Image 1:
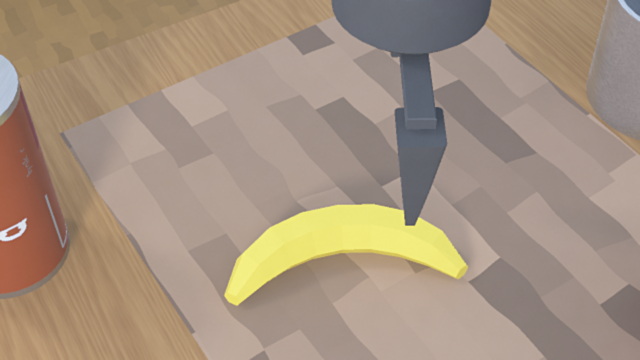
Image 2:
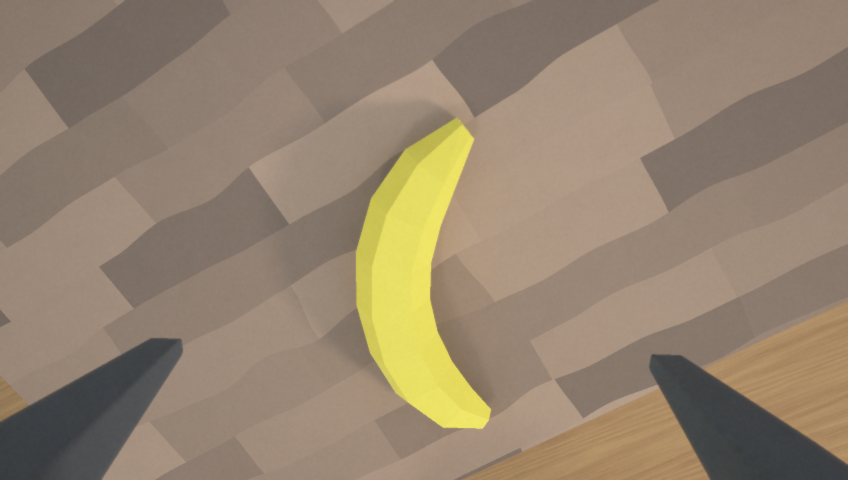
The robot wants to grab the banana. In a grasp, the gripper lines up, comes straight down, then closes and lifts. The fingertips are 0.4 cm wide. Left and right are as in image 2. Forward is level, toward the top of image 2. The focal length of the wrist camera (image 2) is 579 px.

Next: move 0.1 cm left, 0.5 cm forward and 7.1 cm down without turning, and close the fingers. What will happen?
The fingers miss it, and close on air.
